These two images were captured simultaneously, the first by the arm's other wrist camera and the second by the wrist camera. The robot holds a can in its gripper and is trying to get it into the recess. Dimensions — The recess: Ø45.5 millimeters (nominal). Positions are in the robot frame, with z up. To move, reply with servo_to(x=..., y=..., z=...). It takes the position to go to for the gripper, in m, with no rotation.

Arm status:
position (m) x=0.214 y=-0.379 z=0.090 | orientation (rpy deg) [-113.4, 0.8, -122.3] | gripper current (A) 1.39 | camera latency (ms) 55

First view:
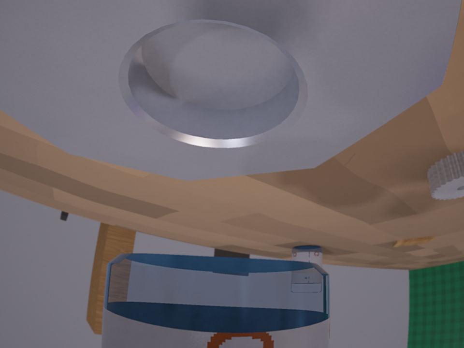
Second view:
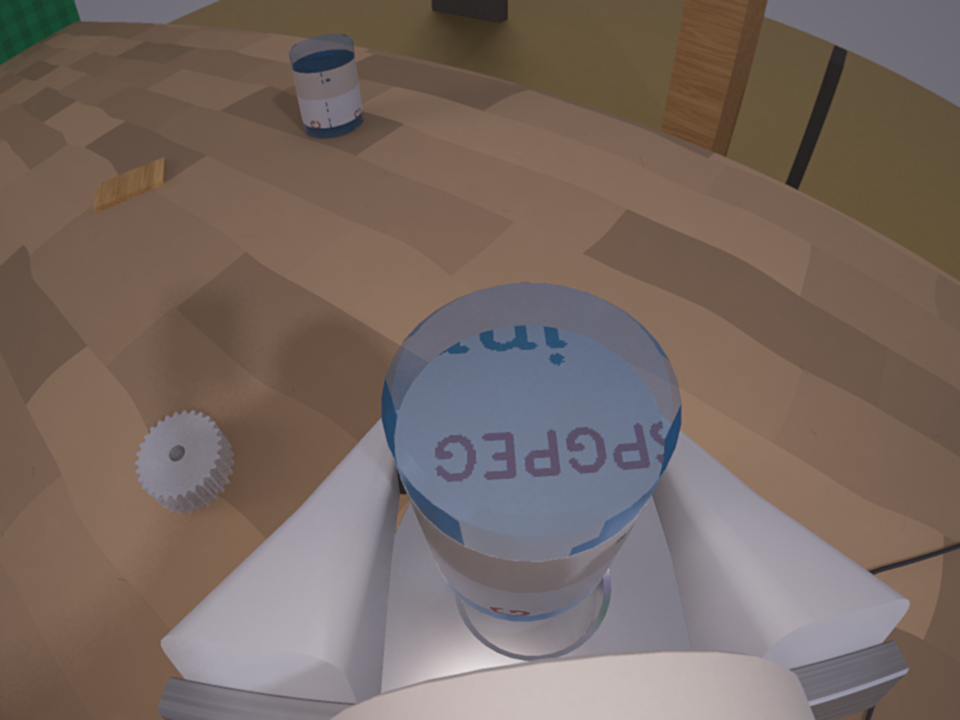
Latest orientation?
[-113.4, 0.8, -122.3]
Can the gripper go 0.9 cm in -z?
servo_to(x=0.214, y=-0.379, z=0.081)
